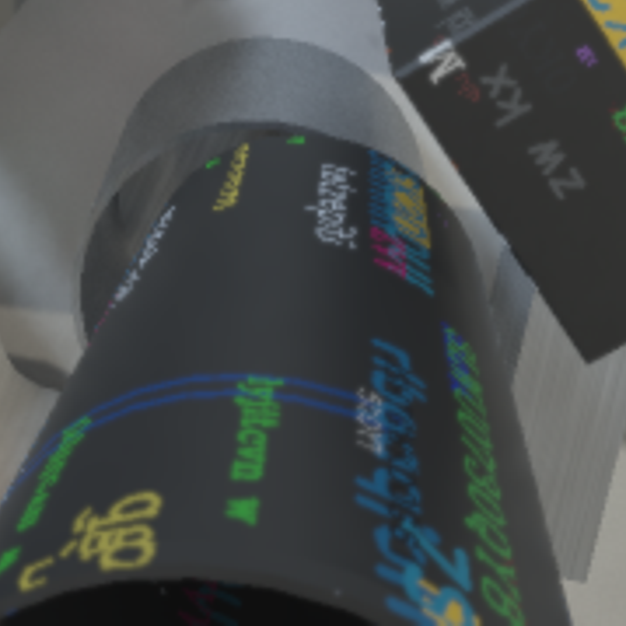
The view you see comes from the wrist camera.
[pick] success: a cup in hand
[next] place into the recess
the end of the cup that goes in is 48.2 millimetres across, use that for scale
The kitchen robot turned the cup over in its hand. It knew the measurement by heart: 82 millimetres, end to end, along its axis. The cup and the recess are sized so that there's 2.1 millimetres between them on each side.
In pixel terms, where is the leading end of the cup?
(310, 298)
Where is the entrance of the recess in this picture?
(258, 302)
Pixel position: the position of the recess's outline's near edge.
(265, 129)
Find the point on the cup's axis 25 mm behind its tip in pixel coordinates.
(295, 415)
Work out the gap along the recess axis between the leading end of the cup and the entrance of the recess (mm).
3.8
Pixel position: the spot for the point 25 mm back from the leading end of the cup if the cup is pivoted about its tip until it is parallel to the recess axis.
(310, 415)
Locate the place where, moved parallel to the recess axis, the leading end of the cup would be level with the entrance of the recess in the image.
(310, 283)
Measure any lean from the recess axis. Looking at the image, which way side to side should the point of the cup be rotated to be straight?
Left
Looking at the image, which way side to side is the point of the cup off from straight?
Right
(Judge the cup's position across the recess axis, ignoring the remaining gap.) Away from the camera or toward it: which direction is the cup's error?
Toward the camera.
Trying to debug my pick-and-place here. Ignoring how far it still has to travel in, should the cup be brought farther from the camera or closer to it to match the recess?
Farther
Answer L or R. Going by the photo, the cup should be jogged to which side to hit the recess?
L
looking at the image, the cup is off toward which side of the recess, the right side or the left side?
the right side
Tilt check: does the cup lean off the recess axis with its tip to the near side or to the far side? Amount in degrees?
0.5° to the near side
